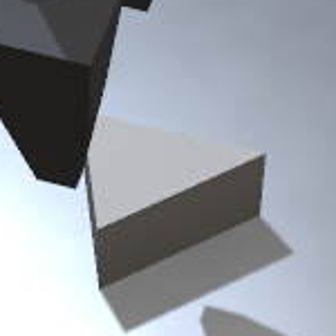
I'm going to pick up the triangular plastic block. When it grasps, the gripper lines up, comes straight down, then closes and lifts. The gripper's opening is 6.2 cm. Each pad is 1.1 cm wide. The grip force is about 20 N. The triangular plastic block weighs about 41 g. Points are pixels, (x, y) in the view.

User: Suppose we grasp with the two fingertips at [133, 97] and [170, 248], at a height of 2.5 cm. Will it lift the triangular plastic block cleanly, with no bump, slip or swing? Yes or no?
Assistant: Yes
